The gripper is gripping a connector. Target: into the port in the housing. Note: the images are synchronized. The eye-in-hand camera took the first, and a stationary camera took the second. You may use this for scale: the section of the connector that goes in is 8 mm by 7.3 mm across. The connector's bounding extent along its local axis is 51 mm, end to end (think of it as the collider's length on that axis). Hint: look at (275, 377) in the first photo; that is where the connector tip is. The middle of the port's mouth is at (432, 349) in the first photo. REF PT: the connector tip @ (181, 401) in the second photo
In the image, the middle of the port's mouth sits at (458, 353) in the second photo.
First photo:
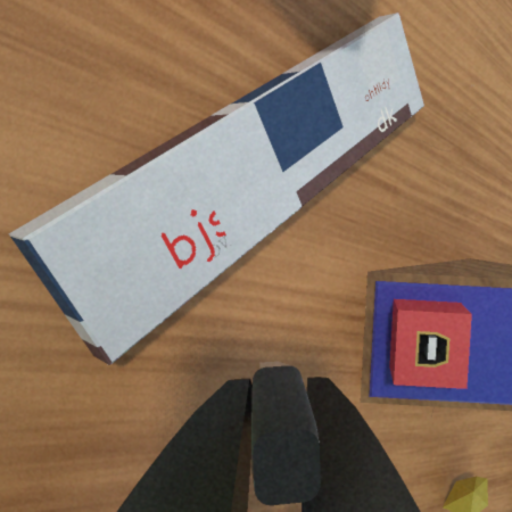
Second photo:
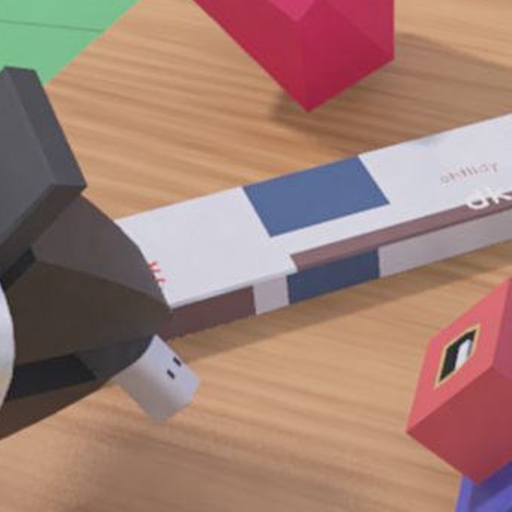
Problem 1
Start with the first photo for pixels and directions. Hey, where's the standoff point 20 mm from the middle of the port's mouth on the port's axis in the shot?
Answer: (444, 373)

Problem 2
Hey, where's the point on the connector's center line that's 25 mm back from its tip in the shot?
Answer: (280, 411)

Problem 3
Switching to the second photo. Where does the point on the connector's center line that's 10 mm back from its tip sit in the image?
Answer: (140, 360)

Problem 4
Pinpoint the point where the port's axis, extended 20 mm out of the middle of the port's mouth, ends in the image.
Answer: (363, 282)

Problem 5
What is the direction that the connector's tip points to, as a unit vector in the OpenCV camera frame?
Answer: [0.61, 0.74, 0.29]

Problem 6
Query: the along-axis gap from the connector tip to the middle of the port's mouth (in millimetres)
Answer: 25.5 mm

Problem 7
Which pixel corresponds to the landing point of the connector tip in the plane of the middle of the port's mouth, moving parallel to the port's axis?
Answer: (299, 484)

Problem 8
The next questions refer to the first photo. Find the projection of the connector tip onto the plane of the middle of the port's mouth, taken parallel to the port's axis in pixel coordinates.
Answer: (286, 346)

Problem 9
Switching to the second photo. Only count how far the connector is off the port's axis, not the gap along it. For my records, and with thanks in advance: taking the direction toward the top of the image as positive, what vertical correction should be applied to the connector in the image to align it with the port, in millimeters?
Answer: +32.3 mm

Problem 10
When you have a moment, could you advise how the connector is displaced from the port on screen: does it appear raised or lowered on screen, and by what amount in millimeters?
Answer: Lowered, 32.3 mm

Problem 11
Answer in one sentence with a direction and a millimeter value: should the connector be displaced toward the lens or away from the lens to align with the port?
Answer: It should be displaced 26.5 mm toward the lens.

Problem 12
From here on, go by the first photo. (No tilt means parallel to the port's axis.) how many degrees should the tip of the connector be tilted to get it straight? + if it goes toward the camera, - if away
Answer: +4°

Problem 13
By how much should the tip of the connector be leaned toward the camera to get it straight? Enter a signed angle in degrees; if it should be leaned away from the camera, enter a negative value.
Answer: 4°
